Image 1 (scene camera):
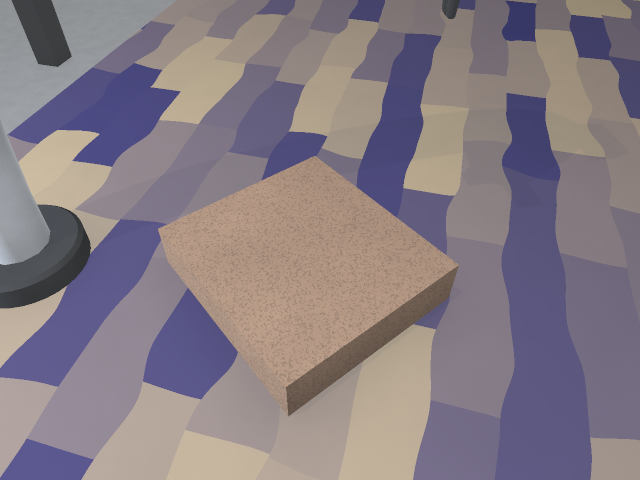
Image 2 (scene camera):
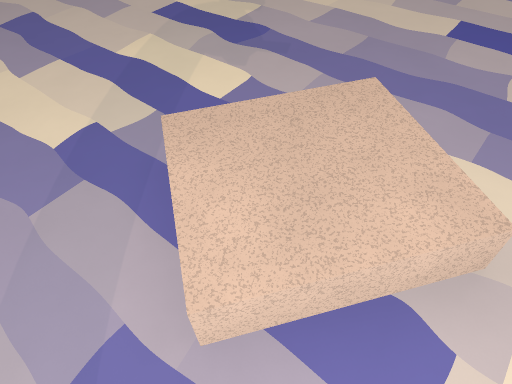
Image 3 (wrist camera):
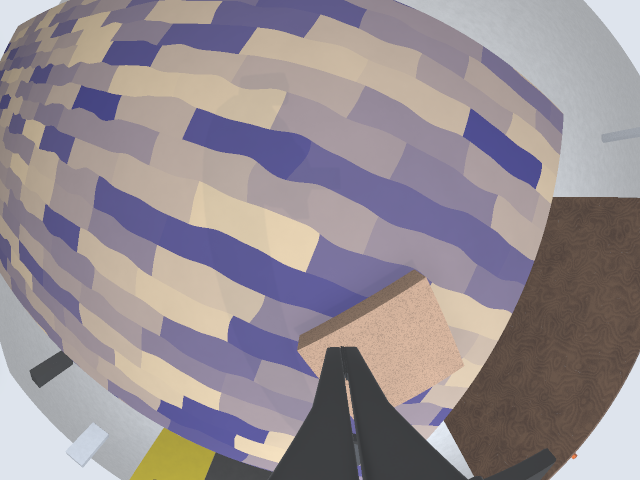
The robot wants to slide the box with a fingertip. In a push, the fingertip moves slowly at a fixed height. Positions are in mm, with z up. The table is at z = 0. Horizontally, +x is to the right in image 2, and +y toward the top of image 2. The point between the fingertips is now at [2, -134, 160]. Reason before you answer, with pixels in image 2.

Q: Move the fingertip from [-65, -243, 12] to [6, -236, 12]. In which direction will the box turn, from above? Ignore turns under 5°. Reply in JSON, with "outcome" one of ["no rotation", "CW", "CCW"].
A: Center of mass: [305, 184]
Path: [140, 189] to [252, 177]
Looking along the push, its line passes 15 mm left of the center of mass.
Pushing on the left turns it clockwise.
Answer: {"outcome": "CW"}
